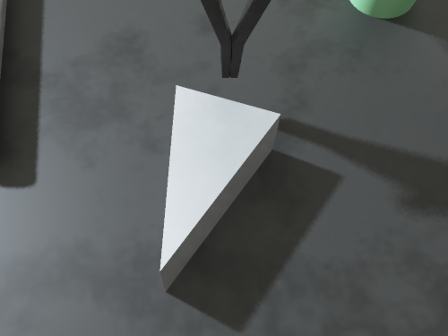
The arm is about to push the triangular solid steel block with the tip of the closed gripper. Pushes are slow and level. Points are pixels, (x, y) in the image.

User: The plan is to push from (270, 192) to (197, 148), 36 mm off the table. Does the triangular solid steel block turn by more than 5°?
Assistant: No
